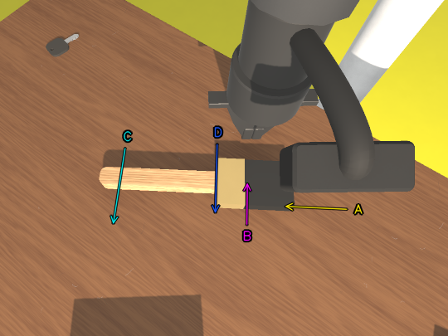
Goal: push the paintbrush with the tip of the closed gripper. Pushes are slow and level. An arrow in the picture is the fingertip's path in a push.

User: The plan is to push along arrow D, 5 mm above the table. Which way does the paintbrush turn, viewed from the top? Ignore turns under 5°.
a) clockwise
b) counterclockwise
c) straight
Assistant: a
